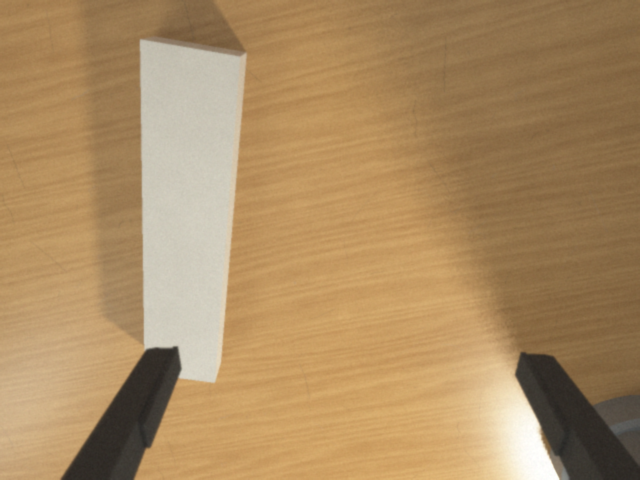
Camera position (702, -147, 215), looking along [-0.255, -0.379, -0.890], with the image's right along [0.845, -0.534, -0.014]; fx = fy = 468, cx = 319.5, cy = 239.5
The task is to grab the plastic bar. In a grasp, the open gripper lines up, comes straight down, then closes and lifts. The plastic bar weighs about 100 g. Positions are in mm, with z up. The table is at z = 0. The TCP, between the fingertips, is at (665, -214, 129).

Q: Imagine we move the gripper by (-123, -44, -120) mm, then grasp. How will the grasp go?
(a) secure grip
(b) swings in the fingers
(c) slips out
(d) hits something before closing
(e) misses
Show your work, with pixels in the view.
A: Open fingertips: (123, 353) and (263, 355)
Their height above the table: 8 mm
Way in: clear.
The fingers overlap it by 8 mm from their tips.
Width at the pads: 39 mm
Once gripped, the pads press on it about 5° from head-on.
Weight: about 100 g
Center of mass: (188, 234), 77 mm horizontally from the middle of where it's gripped
The pads can hold that.
Answer: a
